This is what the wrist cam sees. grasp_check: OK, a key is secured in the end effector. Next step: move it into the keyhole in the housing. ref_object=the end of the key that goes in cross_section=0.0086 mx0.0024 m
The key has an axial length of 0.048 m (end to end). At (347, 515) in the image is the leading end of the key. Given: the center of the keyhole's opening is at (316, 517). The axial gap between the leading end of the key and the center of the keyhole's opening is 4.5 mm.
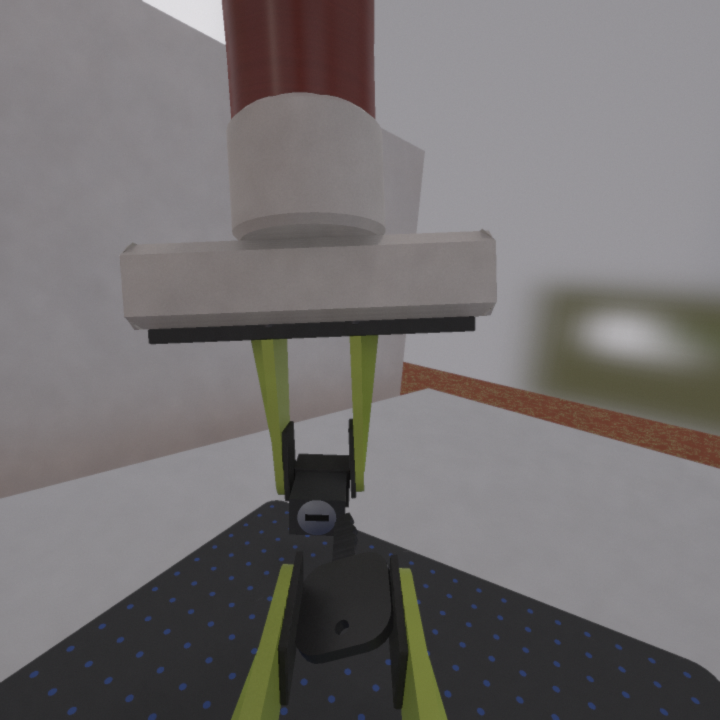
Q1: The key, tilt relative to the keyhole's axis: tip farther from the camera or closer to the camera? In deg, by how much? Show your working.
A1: If it were straight, the key would be seen about 33° from end-on
It's seen about 42° from end-on
Its rear end leans 42 - 33 = 9° farther from the camera, so its tip points closer to the camera
Answer: Closer, 9°
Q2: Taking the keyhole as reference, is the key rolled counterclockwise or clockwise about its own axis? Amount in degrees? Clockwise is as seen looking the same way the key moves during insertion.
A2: Counterclockwise, 22°
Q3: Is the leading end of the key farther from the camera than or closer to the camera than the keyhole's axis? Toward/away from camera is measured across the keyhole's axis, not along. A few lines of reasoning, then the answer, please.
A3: Tip at (347, 515), keyhole at (316, 517)
Gap along the axis ≈ 4.5 mm
Pushed straight in, it lands at (347, 508)
Its miss has a component of 12.1 px closer to the camera
Scale that way ≈ 2.4 px/mm
Offset = 12.1 / 2.4 = 5.0 mm
Answer: Closer
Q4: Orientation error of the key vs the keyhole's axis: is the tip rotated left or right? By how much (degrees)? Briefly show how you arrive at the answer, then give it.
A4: Tip at (347, 515)
30 mm back along its center line: (345, 589)
If it were straight, that would be at (345, 576)
The difference has a component of 1.7 px right
At about 3.42 px/mm, that's 1.7 / 3.42 = 0.5 mm
Its rear end leans asin(0.5 / 30) = 1° that way, so its tip points left
Answer: Left, 1°
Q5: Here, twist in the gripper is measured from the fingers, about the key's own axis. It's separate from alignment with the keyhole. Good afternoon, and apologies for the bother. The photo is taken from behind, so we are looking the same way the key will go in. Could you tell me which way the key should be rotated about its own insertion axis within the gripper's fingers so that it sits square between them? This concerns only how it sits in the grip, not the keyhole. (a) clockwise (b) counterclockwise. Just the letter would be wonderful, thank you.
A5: a
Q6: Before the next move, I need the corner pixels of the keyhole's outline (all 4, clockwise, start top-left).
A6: (304, 514), (328, 514), (328, 521), (304, 520)
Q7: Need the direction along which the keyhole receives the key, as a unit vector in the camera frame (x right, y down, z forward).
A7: [0.00, -0.20, 0.98]
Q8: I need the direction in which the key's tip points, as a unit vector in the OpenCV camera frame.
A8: [0.00, -0.35, 0.94]
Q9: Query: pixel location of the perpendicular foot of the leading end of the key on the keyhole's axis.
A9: (315, 525)
